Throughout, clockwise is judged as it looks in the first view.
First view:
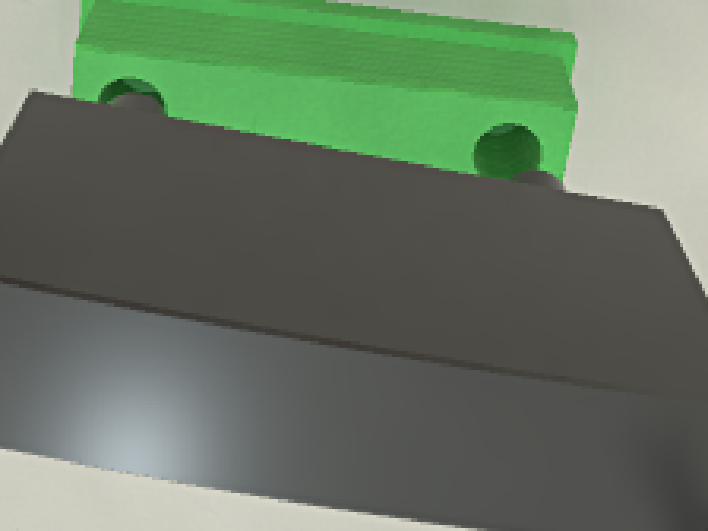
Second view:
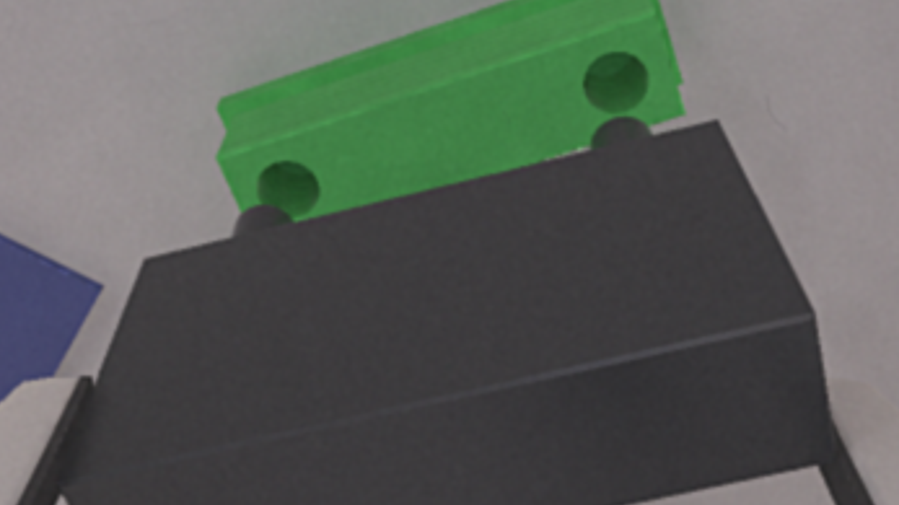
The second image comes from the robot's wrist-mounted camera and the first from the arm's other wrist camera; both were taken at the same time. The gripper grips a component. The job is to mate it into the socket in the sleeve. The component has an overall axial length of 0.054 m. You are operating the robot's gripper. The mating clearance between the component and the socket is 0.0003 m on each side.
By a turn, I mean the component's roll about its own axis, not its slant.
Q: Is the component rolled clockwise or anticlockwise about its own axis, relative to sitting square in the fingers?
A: Anticlockwise

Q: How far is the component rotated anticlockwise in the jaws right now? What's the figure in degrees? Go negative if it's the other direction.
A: 15
